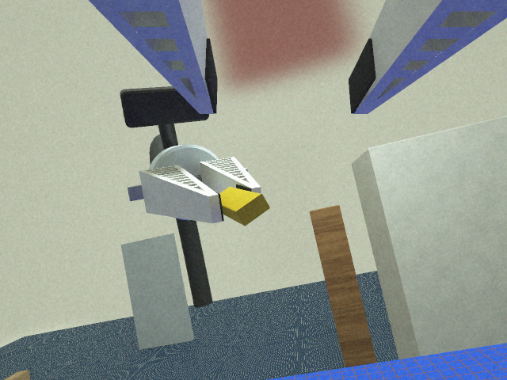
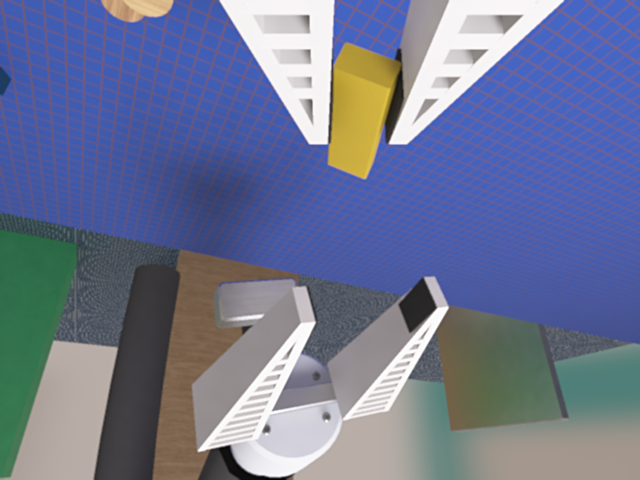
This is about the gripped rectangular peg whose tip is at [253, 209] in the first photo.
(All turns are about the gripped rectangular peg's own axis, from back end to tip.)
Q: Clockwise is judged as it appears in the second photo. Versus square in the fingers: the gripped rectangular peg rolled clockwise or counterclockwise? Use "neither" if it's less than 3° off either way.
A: Clockwise
